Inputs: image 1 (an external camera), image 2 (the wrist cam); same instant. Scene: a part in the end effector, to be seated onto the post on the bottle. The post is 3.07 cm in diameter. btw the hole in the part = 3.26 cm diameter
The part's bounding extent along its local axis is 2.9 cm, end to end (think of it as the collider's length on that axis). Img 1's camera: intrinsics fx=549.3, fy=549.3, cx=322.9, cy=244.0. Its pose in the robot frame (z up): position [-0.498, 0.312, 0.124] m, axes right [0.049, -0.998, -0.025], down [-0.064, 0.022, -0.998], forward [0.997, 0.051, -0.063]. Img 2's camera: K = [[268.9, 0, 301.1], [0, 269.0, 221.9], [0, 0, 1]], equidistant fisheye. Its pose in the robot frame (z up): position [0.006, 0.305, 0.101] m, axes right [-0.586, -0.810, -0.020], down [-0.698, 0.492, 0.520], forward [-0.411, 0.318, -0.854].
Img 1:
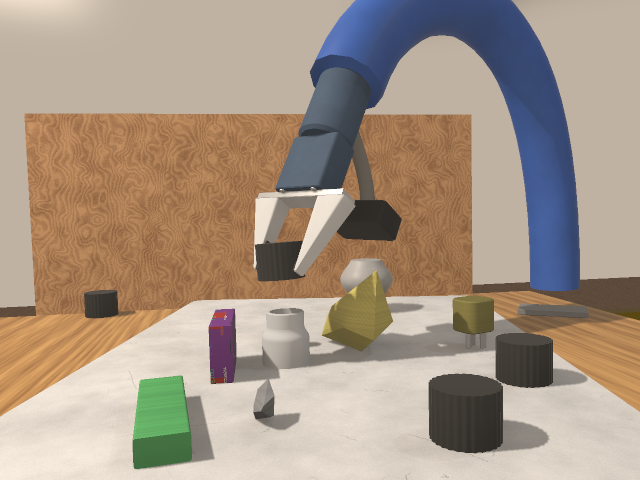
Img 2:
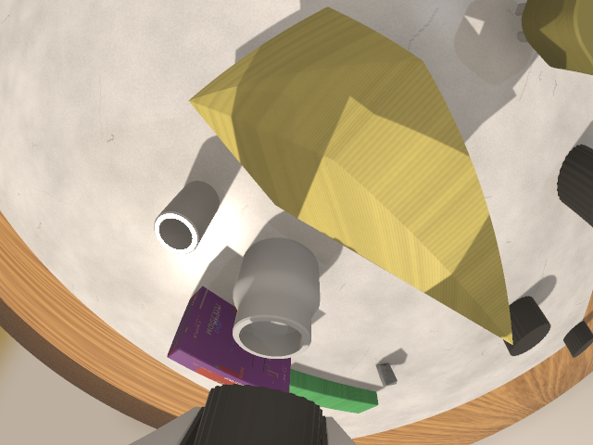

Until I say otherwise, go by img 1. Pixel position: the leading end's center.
(281, 278)
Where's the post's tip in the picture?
(284, 311)
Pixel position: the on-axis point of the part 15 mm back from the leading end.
(280, 259)
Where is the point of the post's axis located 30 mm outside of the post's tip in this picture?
(283, 274)
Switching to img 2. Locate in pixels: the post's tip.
(271, 340)
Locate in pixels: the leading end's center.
(264, 407)
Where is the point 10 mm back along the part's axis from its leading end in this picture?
(260, 433)
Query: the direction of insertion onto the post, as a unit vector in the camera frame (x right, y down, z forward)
[0.02, -0.52, 0.85]
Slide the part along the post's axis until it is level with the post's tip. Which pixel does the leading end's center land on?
(271, 344)
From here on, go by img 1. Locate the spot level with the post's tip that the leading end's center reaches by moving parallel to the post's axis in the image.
(282, 311)
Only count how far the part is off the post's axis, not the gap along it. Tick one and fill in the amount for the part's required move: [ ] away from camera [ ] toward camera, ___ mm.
Away from camera, 1.9 mm
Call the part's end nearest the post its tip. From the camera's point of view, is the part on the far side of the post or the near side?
The near side
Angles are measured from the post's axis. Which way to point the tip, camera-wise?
Away from the camera.
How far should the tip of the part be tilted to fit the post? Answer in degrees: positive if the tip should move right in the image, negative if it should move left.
-3°
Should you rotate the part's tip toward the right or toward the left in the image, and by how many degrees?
Toward the left, 3°
